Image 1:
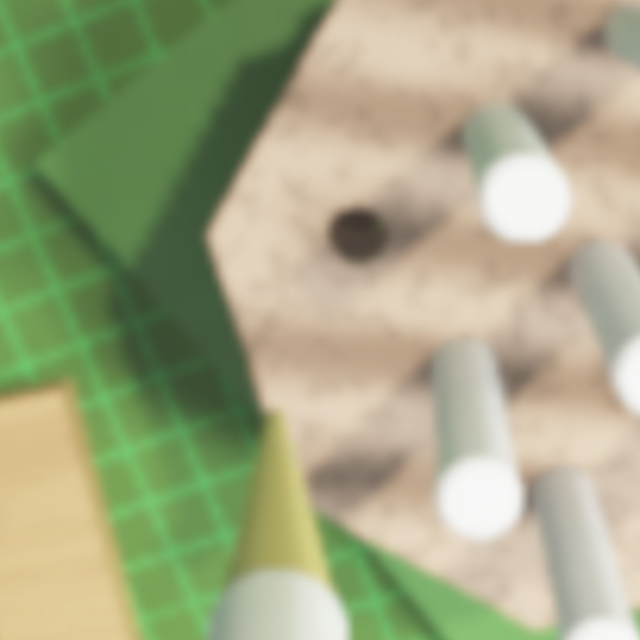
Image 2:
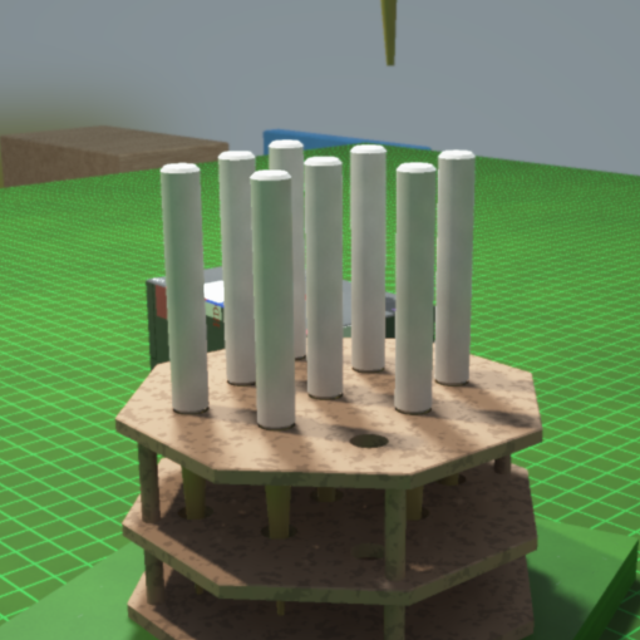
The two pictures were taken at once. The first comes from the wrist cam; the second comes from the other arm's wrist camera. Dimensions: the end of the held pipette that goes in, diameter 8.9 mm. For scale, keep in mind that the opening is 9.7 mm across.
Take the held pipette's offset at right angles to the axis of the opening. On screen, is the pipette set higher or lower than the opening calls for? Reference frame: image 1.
lower

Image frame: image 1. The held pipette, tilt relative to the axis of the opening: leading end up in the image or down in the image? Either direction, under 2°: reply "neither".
neither

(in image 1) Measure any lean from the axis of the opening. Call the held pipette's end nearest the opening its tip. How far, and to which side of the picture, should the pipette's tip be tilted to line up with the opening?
4.3° to the right

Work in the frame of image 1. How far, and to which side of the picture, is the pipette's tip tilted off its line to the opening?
4.3° to the left
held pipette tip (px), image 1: (276, 415)
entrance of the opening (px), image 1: (357, 235)
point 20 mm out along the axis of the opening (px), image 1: (353, 260)
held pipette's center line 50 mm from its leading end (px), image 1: (276, 604)
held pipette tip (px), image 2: (390, 65)
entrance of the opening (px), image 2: (369, 441)
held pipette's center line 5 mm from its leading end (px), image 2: (389, 42)
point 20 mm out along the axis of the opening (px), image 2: (369, 363)
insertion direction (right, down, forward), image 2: [0.01, 0.95, 0.30]
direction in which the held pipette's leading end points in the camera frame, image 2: [0.04, 0.97, 0.23]
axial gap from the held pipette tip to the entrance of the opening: 89.8 mm
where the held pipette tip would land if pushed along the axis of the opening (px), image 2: (388, 447)
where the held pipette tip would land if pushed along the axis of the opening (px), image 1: (320, 250)

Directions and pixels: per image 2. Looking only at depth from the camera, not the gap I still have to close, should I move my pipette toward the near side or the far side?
Toward the far side.

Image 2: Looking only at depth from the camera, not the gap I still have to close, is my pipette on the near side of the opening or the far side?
It's on the near side.
